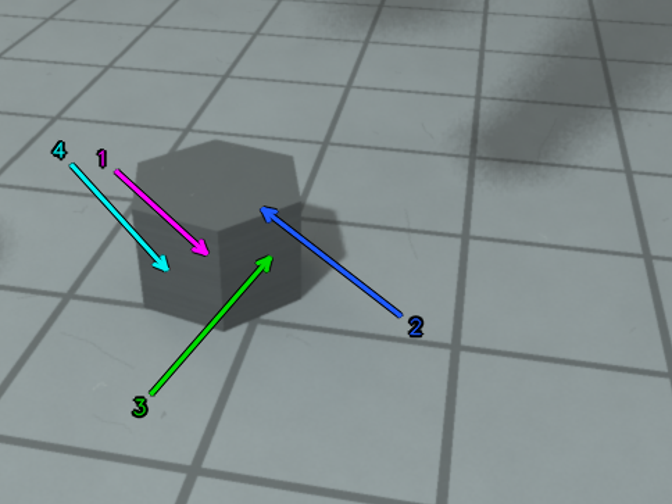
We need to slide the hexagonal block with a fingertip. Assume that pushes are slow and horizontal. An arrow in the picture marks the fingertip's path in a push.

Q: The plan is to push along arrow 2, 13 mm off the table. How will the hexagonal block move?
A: It slides, and turns counterclockwise by about 50° (seen from above).

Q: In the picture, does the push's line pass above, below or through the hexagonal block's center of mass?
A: Above it

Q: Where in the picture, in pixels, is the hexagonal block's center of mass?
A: (219, 230)

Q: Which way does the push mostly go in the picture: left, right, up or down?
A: left
